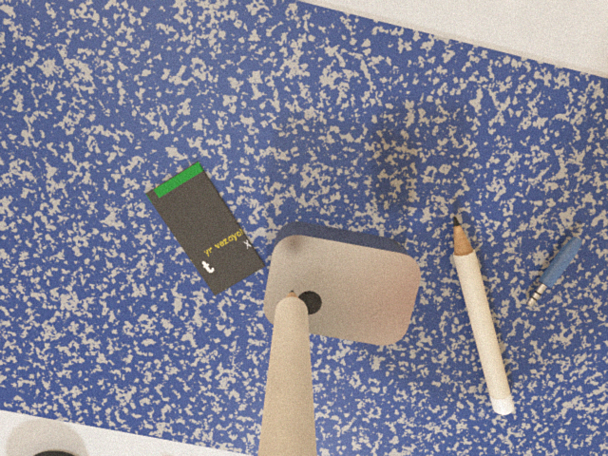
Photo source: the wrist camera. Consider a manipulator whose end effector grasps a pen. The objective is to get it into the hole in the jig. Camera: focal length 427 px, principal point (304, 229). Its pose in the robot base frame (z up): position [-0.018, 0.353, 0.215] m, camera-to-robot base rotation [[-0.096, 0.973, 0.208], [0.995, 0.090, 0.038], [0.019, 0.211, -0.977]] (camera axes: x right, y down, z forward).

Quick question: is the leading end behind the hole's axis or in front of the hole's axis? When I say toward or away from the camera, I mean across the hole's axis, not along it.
In front
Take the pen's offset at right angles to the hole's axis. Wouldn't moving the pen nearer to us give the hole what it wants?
No
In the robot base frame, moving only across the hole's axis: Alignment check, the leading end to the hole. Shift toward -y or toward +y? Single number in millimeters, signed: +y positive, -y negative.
9.0
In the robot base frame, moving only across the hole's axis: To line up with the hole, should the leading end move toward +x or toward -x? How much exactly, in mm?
+x, 15.7 mm
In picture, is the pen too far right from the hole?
No
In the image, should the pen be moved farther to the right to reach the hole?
Yes
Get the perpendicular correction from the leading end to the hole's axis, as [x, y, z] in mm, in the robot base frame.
[15.7, 9.0, 0.0]
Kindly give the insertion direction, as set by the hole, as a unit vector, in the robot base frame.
[0.00, 0.00, -1.00]
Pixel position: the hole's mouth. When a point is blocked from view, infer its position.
(309, 302)
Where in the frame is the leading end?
(292, 291)
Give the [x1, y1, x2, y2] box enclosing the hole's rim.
[296, 290, 321, 314]
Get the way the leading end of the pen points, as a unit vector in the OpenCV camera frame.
[-0.02, -0.21, 0.98]
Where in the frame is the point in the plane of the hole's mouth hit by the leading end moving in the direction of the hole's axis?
(292, 268)
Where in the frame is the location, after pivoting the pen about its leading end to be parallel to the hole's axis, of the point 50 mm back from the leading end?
(290, 357)
